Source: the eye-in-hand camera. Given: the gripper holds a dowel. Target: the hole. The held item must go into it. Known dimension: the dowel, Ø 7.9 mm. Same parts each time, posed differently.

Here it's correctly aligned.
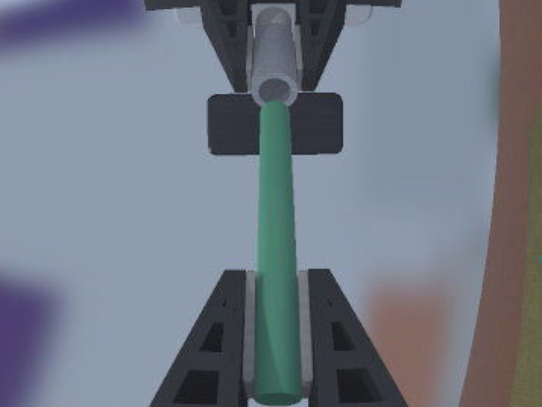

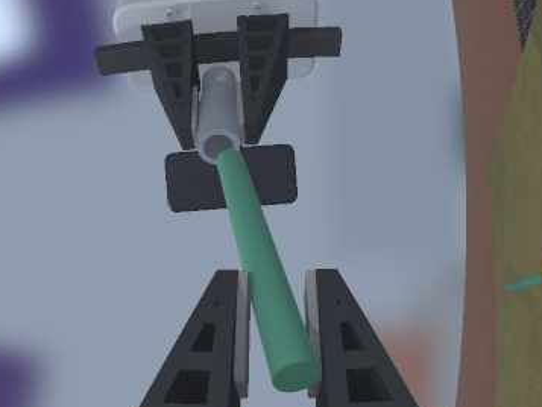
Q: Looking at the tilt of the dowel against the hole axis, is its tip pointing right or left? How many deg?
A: 6.4 deg left
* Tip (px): (230, 161)
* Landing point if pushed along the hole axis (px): (229, 143)
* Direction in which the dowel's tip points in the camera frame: [-0.20, -0.56, 0.80]

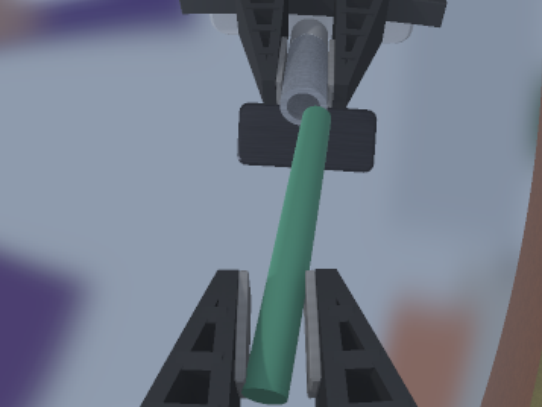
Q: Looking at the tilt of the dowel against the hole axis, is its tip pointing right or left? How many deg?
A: 4.1 deg right
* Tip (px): (316, 117)
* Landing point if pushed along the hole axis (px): (317, 107)
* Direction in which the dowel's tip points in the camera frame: [0.18, -0.76, 0.63]
